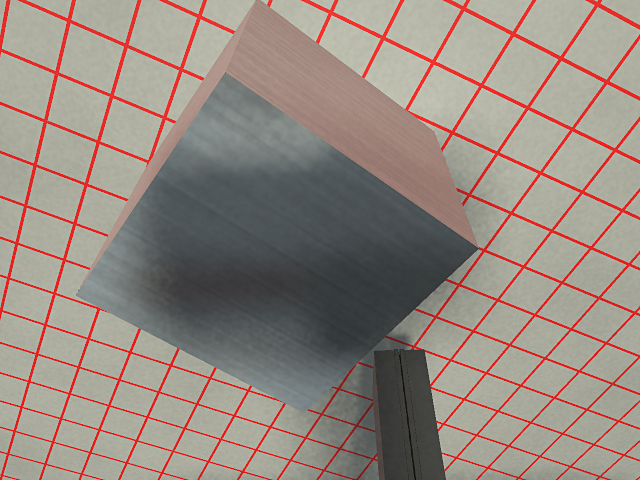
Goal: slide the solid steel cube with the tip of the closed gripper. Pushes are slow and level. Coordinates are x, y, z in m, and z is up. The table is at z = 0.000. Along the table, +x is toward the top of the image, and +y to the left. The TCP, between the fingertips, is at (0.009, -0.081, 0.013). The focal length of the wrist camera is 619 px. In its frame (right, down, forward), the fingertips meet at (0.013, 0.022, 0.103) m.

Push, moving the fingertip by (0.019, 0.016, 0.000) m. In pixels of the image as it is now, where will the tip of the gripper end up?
(302, 280)

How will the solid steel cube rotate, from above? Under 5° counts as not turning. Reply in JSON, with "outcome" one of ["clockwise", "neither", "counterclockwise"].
{"outcome": "clockwise"}

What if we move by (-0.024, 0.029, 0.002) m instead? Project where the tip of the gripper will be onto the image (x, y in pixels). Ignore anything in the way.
(232, 471)

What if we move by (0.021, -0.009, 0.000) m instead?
(469, 265)

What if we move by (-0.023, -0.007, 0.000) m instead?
(424, 459)

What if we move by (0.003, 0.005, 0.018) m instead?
(377, 448)
